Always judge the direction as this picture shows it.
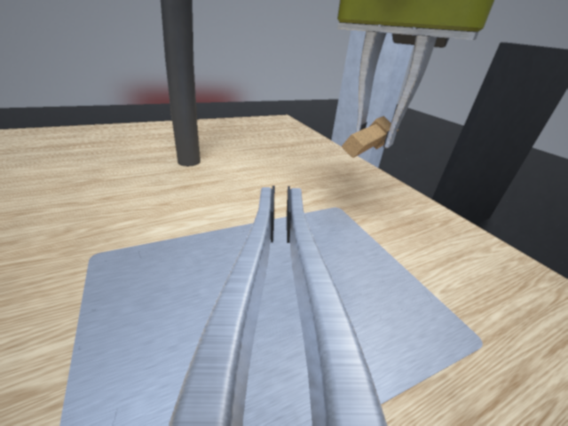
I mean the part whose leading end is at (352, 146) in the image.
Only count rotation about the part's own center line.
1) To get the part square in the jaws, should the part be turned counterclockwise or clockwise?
counterclockwise
